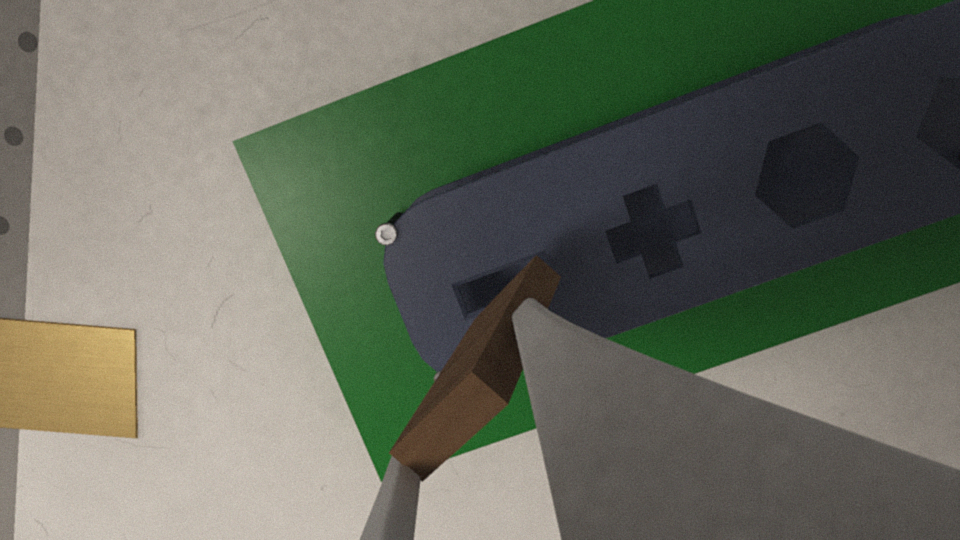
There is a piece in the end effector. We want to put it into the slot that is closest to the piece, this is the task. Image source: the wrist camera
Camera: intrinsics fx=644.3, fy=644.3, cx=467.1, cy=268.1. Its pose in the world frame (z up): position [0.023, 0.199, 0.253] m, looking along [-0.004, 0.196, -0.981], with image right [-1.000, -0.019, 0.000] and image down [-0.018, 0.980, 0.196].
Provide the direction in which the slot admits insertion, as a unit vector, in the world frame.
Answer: [0.00, 0.00, -1.00]
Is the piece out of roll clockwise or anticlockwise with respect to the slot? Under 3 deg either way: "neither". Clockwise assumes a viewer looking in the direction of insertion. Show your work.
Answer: Across its tip, its midline runs from (504, 287) to (528, 309)
Matched to the slot, that would run from (511, 284) to (521, 312)
So it's rolled about 29° anticlockwise
Answer: anticlockwise
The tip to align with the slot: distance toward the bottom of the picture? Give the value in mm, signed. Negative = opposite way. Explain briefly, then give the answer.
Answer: Tip at (516, 298), slot at (505, 285)
Gap along the axis ≈ 19.5 mm
Pushed straight in, it lands at (511, 283)
Its miss has a component of 2.5 px toward the top of the picture
Scale that way ≈ 3.18 px/mm
Offset = 2.5 / 3.18 = 0.8 mm
Answer: 0.8
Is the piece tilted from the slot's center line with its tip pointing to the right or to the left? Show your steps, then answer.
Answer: Tip at (516, 298)
50 mm back along its center line: (465, 392)
If it were straight, that would be at (535, 358)
The difference has a component of 68.2 px to the left
At about 4.89 px/mm, that's 68.2 / 4.89 = 13.9 mm
Its back end leans asin(13.9 / 50) = 16° that way, so its tip points to the right
Answer: right
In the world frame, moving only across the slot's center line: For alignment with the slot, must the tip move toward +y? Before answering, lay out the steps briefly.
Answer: Move to the right ≈ -2.1 mm, along [-1.00, -0.02, 0.00]
Move toward the bottom of the picture ≈ 0.8 mm, along [-0.02, 1.00, 0.00]
y: -2.1 × -0.02 + 0.8 × 1.0 = 0.8 mm
Answer: yes
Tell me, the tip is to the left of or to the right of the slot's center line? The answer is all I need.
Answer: right
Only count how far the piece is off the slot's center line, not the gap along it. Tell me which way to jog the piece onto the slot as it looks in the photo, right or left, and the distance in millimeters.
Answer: Left, 2.1 millimeters
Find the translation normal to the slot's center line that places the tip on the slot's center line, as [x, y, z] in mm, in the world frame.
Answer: [2.0, 0.8, 0.0]
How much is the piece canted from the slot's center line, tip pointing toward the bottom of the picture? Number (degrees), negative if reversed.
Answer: -10
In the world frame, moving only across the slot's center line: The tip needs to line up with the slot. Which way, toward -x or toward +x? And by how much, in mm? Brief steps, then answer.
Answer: Move to the right ≈ -2.1 mm, along [-1.00, -0.02, 0.00]
Move toward the bottom of the picture ≈ 0.8 mm, along [-0.02, 1.00, 0.00]
x: -2.1 × -1.0 + 0.8 × -0.02 = 2.1 mm
Answer: 2.1 mm +x
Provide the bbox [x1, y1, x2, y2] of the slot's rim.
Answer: [457, 255, 552, 315]
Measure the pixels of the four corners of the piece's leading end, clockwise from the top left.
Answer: (536, 254), (561, 276), (498, 339), (474, 318)
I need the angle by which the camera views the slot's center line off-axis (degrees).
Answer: 13
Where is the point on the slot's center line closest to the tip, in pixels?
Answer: (509, 301)
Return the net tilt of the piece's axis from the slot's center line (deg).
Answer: 19
